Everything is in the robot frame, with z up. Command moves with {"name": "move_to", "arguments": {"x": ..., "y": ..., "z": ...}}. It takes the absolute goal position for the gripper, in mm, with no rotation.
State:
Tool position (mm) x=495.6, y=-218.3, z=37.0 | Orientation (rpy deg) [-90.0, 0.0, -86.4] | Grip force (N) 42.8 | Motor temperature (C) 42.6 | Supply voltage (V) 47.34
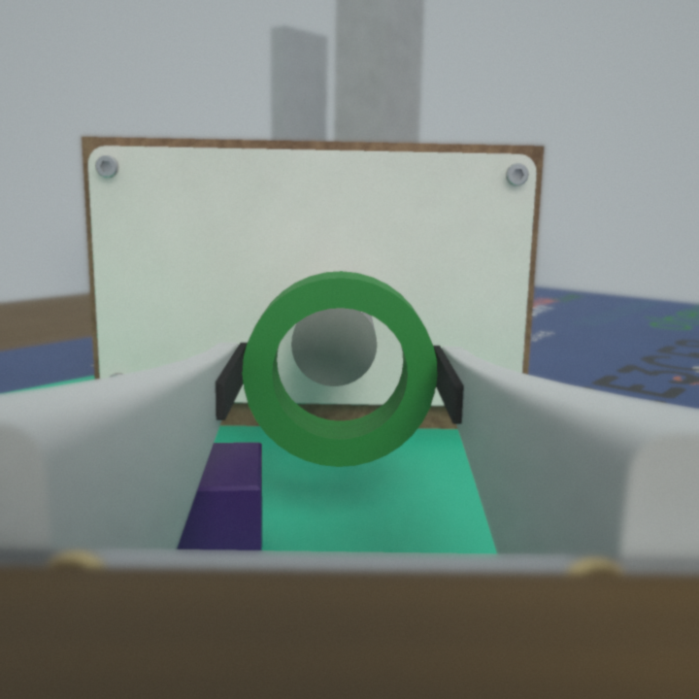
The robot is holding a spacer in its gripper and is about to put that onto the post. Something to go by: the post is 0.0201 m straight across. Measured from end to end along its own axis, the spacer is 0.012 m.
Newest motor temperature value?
42.6 C
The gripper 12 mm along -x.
{"name": "move_to", "arguments": {"x": 483.6, "y": -218.3, "z": 37.0}}
